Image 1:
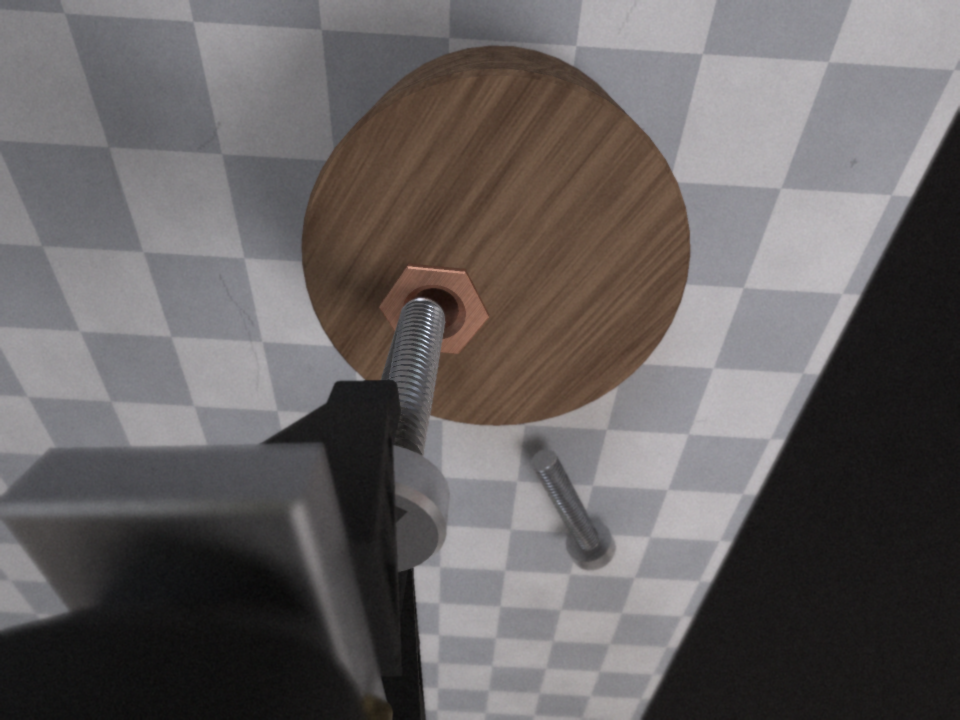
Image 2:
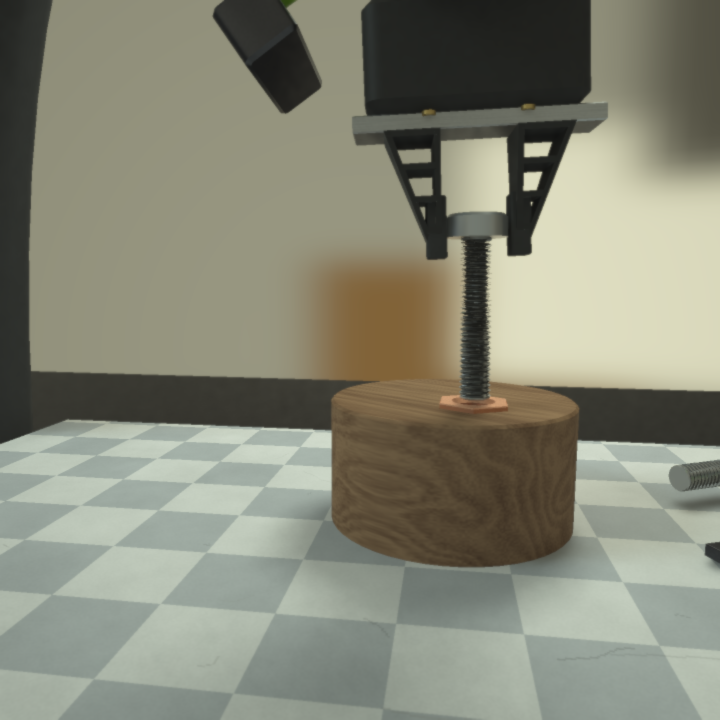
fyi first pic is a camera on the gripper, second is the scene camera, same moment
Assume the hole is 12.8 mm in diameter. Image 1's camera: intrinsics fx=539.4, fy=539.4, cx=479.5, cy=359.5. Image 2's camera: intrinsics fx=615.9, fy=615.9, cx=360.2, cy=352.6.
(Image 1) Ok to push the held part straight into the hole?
Not yet. Shift the held part 2.7 mm right and 0.8 mm toward the camera. Then push it straight in.
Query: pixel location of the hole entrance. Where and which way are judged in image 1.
(434, 313)
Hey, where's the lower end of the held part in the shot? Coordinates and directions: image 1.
(423, 316)
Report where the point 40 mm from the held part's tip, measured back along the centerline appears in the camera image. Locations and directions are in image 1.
(400, 415)
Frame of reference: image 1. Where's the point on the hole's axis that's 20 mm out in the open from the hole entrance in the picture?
(426, 356)
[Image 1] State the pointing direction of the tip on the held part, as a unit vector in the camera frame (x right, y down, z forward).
[0.03, -0.56, 0.83]
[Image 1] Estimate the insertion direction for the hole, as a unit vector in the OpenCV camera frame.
[0.03, -0.58, 0.82]
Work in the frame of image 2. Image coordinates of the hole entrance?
(473, 400)
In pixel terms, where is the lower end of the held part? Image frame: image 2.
(474, 397)
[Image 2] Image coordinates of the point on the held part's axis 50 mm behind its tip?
(476, 265)
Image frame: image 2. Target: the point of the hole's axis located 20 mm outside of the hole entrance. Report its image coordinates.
(474, 349)
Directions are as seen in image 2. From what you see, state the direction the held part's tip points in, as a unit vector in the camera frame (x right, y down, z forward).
[0.01, 0.99, 0.12]
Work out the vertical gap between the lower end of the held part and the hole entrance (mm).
1.7 mm
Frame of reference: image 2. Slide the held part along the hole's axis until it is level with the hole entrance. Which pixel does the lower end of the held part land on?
(474, 402)
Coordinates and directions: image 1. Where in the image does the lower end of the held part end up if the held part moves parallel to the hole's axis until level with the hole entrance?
(423, 313)
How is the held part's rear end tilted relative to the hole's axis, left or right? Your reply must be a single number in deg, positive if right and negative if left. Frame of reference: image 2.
-1
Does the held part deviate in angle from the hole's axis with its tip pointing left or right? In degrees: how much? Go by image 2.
right, 1°
